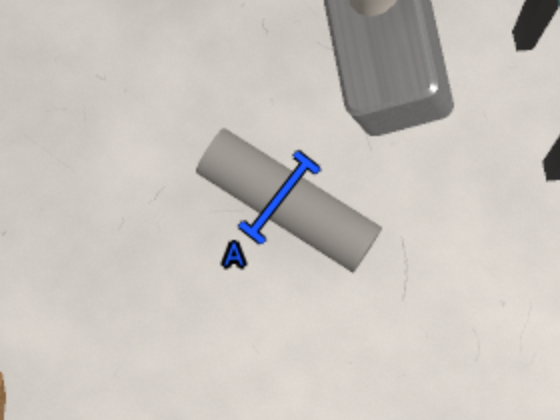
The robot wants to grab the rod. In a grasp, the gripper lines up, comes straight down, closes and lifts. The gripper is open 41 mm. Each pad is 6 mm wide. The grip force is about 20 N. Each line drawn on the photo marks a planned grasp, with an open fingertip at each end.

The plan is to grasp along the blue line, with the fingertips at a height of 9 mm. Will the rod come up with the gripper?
Yes.
